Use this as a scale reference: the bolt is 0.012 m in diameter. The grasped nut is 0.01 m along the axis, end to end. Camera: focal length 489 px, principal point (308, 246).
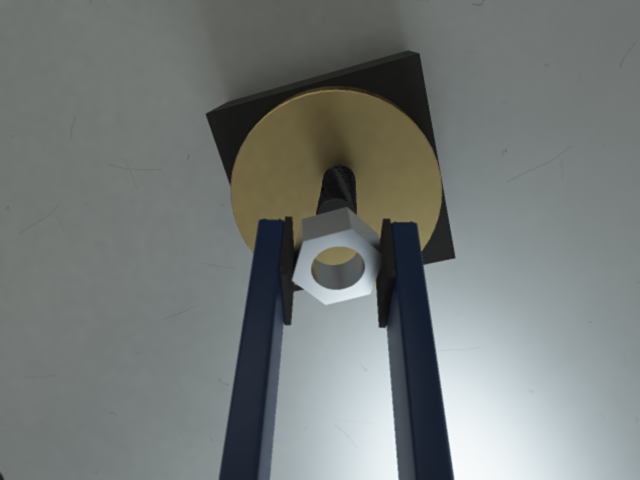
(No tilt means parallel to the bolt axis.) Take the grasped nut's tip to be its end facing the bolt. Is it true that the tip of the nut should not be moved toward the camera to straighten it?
Yes

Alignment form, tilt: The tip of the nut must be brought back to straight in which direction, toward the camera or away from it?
The tip must be brought back 10° away from the camera.

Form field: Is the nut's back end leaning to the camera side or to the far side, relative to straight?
The back end leans 10° to the far side.

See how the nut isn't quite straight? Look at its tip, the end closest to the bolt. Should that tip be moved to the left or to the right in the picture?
Right
